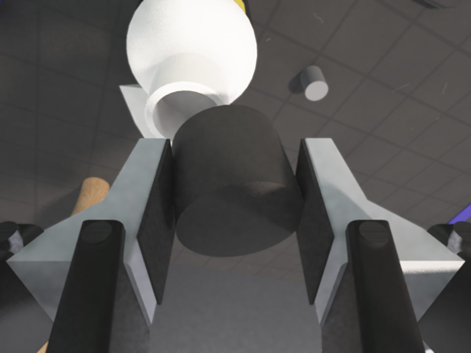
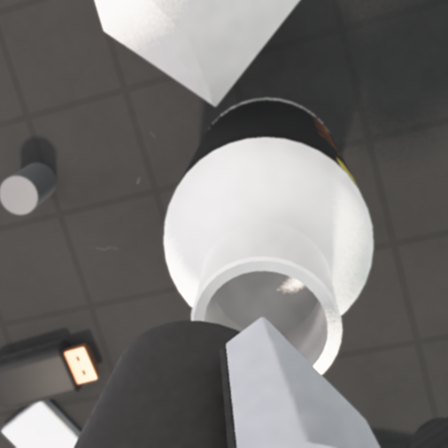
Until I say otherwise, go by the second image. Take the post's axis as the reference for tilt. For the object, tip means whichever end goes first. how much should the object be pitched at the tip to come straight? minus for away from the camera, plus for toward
-5°
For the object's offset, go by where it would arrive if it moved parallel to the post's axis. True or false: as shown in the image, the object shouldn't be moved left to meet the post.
True
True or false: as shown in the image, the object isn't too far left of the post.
False
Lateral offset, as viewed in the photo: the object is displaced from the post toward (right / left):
Left
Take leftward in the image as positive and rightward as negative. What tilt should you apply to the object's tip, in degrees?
5°
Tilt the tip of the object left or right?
Left
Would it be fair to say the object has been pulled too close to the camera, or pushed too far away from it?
pushed
